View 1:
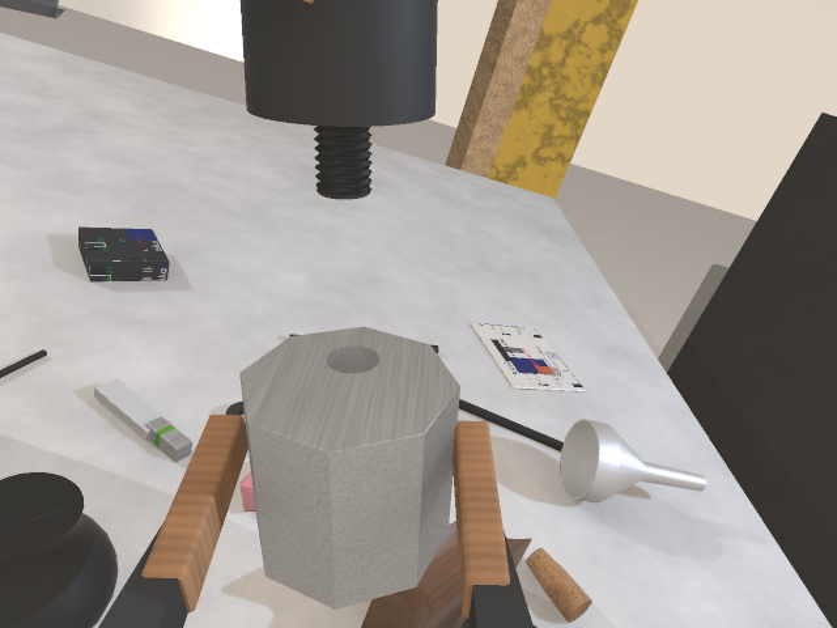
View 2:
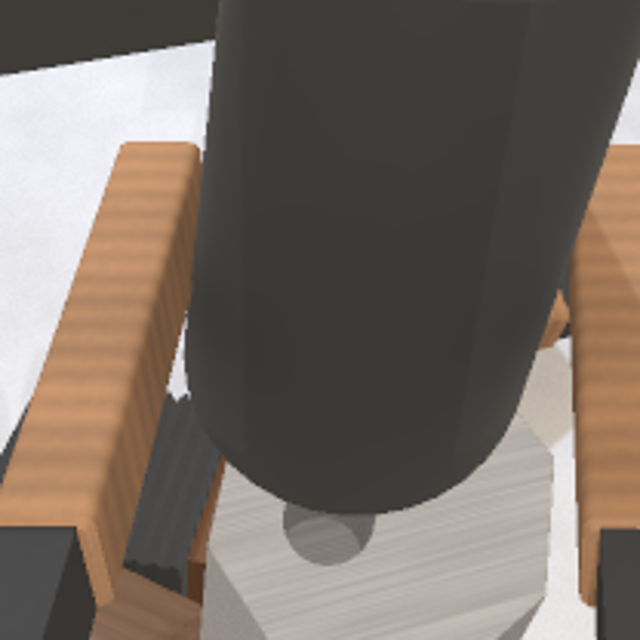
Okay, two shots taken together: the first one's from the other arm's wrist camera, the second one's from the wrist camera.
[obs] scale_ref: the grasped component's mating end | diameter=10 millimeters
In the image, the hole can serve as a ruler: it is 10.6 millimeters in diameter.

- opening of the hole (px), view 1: (353, 359)
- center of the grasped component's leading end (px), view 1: (344, 192)
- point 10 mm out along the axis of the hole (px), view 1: (352, 315)
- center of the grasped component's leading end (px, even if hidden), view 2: (344, 408)
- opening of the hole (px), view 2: (329, 517)
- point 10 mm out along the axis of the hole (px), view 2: (337, 483)
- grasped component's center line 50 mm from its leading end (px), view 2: (410, 114)
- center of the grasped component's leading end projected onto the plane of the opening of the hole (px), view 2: (315, 535)
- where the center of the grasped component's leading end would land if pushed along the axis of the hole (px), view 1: (347, 353)
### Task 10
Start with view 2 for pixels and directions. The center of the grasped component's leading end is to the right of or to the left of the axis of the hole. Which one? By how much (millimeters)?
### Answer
left, 1.1 mm
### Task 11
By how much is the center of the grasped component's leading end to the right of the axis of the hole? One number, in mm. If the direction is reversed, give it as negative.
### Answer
-1.1
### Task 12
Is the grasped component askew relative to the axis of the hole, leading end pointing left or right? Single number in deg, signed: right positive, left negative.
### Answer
0.0
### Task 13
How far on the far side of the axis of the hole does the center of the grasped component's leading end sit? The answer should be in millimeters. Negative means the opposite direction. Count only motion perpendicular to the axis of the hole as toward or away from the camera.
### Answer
-2.2
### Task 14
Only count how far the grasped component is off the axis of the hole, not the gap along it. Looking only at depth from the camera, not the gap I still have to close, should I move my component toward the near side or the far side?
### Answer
Toward the far side.
